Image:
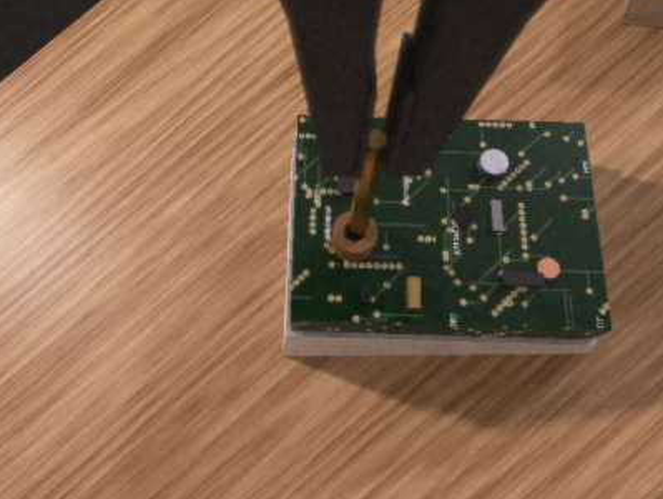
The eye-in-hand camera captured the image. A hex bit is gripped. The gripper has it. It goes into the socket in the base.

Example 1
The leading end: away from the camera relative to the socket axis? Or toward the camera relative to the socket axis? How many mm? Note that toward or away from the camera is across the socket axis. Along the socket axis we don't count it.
Away, 1.2 mm

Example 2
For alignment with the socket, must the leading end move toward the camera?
Yes

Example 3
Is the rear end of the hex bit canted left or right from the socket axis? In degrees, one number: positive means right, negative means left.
0

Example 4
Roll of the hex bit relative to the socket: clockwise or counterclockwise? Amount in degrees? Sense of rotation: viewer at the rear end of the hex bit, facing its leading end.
Counterclockwise, 2 degrees

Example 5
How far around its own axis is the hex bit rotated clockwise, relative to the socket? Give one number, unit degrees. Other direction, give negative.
-2

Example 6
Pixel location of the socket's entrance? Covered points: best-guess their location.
(355, 231)

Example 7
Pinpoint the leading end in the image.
(358, 225)

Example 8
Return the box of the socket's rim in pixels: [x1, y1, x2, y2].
[345, 221, 365, 241]

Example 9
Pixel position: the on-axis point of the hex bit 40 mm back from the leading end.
(374, 145)

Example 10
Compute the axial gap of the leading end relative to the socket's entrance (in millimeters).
1.2 mm

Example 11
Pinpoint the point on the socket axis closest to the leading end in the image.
(355, 229)

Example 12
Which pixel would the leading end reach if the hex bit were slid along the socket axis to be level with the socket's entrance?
(358, 227)
